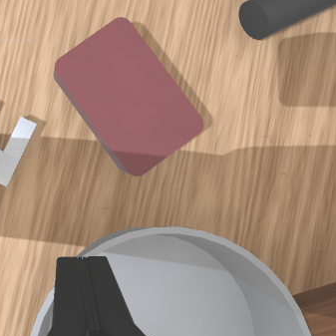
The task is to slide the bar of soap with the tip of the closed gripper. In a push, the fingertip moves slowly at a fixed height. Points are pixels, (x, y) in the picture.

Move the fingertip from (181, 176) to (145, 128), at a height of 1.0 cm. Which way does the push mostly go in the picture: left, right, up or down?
up

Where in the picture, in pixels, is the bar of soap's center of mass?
(124, 97)

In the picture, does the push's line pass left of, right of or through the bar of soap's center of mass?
Through it

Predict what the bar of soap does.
It slides along with almost no turn.
